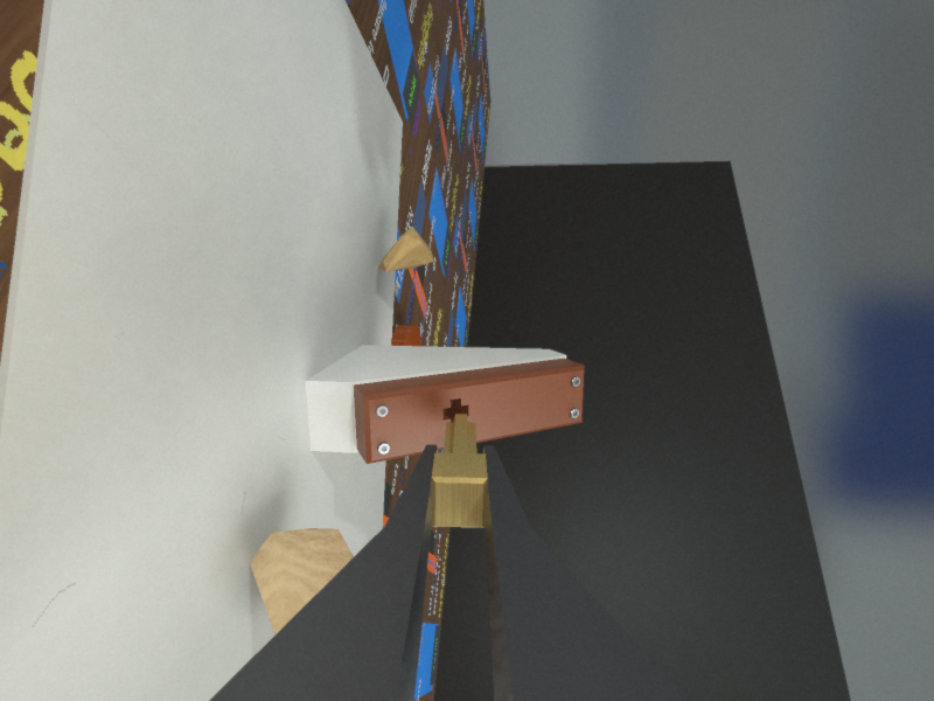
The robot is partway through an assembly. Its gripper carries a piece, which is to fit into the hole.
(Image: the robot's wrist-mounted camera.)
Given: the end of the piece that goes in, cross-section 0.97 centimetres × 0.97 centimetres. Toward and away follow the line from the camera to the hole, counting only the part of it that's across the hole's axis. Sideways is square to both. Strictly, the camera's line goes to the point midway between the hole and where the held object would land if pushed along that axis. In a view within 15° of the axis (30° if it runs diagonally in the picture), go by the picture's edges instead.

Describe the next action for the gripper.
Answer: Swing the piece's tail end 17 degrees up in the image and 19 degrees away from the camera, pivoting on its tip. Shift the piece 3.0 mm up in the image. Then guide it straight in.
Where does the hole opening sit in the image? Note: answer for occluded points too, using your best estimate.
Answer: [456, 412]
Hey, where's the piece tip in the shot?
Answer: [460, 427]
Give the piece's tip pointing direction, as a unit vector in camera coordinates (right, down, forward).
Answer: [0.00, -0.24, 0.97]
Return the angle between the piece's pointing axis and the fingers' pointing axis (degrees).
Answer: 0 degrees
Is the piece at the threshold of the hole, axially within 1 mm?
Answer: no
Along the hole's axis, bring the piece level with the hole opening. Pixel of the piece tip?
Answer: [451, 419]
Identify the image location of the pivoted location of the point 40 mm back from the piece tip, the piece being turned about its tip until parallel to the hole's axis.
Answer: [523, 475]
